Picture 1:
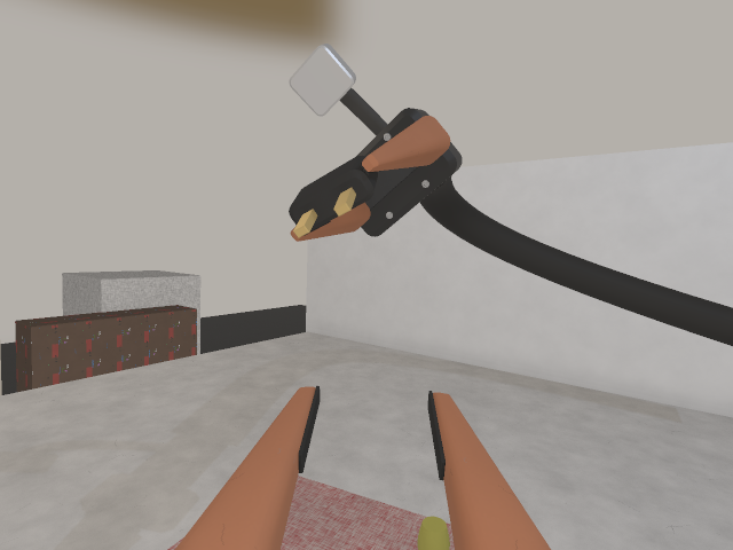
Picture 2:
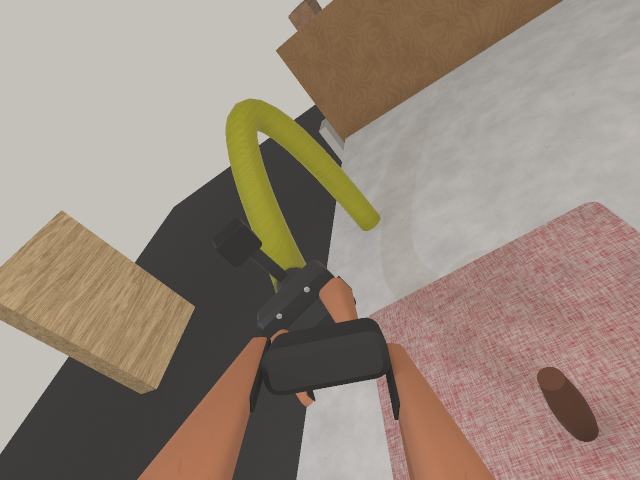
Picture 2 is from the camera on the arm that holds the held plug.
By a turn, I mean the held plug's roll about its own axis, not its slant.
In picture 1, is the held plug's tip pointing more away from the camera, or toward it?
toward
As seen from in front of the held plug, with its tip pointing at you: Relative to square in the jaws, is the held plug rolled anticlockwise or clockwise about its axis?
clockwise
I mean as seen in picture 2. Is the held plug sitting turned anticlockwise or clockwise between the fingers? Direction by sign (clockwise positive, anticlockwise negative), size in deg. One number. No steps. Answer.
-14
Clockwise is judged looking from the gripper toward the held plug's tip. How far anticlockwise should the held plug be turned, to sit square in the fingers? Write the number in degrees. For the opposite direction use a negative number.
-14
